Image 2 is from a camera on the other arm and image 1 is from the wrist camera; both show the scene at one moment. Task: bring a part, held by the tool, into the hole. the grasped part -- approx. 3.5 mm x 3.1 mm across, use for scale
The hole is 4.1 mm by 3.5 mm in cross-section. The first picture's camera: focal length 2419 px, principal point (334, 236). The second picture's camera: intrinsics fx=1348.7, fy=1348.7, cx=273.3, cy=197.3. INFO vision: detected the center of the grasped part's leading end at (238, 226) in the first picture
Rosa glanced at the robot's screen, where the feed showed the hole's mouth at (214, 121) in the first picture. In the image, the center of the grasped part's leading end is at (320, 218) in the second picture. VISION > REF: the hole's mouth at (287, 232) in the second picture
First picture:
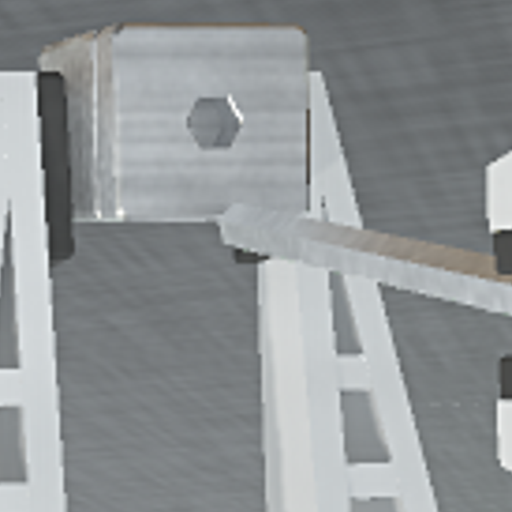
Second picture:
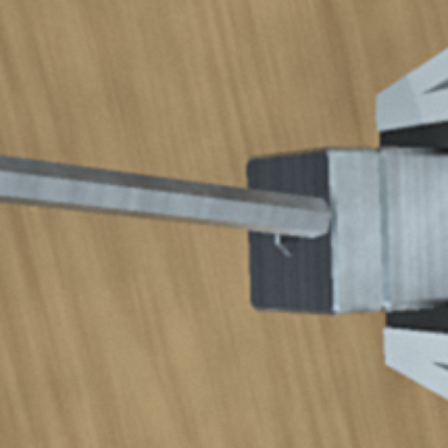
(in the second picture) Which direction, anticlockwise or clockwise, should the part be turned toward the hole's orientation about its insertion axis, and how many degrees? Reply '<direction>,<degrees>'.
anticlockwise,17

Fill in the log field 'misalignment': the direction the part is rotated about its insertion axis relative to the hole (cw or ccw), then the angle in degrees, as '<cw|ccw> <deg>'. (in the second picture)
cw 17

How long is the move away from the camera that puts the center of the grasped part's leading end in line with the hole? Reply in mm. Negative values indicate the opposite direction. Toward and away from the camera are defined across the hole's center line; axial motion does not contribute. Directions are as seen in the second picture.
7.6

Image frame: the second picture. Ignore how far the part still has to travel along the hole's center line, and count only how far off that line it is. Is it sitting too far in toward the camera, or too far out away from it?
Too far in toward the camera
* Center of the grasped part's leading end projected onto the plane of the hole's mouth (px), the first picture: (231, 225)
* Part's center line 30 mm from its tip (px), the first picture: (438, 271)
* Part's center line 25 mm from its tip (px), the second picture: (71, 187)

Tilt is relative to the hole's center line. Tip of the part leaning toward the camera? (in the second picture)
No

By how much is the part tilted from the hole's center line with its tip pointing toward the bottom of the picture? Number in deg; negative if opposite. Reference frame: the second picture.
6

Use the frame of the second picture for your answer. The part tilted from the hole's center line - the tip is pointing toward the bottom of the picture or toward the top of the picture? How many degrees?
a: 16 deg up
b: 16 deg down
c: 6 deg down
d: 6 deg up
c
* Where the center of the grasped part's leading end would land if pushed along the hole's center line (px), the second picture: (336, 218)
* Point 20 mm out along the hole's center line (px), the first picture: (305, 109)

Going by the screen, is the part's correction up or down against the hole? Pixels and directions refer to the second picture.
The correction is down on the screen.

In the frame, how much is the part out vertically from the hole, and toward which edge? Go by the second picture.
1.2 mm, toward the top edge
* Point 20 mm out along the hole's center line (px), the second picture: (92, 238)
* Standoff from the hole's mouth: 1.7 mm
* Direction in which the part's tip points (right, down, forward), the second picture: [0.77, 0.10, 0.62]

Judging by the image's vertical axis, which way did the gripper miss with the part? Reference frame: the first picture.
Down

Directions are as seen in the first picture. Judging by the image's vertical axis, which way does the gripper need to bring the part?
Up
